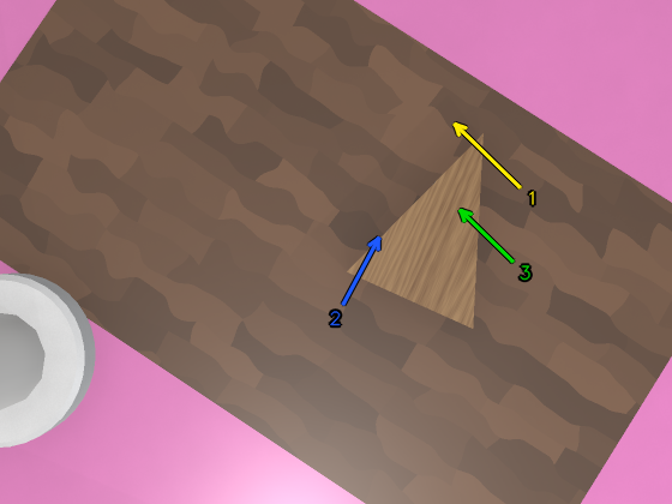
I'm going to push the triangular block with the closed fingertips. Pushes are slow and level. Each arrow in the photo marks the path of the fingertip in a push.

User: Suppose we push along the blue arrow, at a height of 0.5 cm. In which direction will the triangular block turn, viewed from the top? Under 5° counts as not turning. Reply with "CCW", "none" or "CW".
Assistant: CW

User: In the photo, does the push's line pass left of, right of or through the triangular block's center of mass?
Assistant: Left of it

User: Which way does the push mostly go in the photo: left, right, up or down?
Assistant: up

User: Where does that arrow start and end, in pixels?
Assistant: From [343, 303] to [378, 238]
